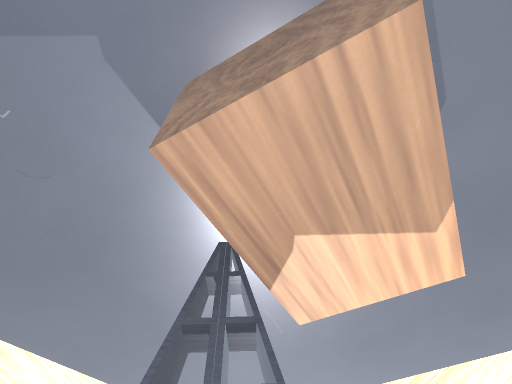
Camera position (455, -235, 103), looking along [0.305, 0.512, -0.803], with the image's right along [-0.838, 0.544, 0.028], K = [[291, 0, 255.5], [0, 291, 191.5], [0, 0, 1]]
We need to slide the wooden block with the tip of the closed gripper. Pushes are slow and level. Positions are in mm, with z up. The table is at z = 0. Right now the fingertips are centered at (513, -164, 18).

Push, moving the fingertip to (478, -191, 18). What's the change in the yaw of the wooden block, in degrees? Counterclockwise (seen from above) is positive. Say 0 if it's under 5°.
-24
